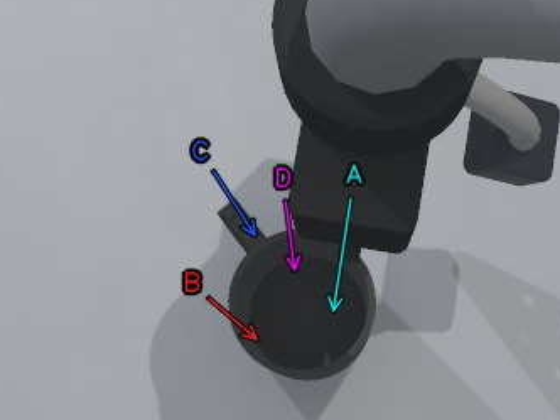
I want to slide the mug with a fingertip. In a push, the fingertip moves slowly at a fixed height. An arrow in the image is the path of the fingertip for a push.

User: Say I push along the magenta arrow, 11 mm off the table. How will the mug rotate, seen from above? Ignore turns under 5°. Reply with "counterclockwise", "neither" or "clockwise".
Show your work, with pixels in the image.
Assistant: The push goes from (285, 200) to (294, 269).
In the image, it goes mostly down.
The center of mass is at (298, 300). Projected to the push's height, it's at (300, 305).
The push's line passes through the center of mass.
Pushing down, through the center of mass, slides it with almost no turn.
Answer: neither
